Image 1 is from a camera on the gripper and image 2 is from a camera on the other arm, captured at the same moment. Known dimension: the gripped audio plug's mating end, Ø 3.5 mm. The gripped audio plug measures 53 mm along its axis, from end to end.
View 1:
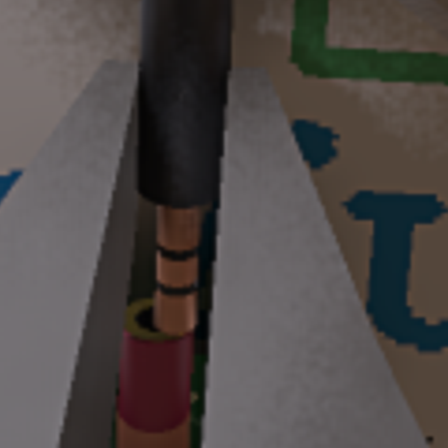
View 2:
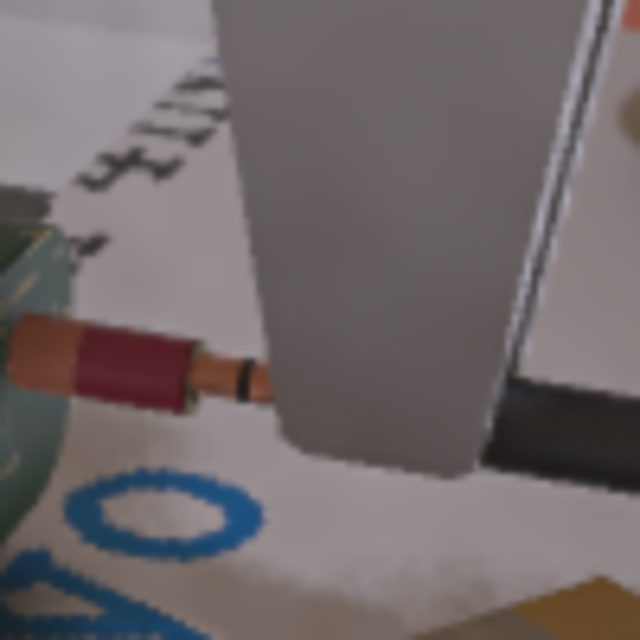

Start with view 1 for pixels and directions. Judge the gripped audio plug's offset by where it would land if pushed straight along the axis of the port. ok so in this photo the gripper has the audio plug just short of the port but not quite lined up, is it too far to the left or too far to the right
too far to the right
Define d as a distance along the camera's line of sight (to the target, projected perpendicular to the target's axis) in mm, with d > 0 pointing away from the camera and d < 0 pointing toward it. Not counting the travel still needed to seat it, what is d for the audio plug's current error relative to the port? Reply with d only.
-1
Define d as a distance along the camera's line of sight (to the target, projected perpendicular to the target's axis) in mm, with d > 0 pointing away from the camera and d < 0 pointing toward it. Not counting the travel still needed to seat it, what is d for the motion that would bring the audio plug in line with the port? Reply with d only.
1
